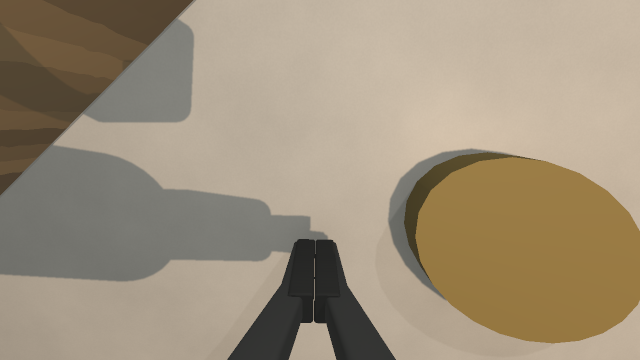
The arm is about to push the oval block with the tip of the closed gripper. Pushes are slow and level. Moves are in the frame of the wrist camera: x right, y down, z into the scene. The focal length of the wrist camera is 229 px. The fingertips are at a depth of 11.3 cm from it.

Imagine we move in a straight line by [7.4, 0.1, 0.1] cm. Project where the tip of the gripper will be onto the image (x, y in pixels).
[463, 251]

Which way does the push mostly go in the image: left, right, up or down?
right

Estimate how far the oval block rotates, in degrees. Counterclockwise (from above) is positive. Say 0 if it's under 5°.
0
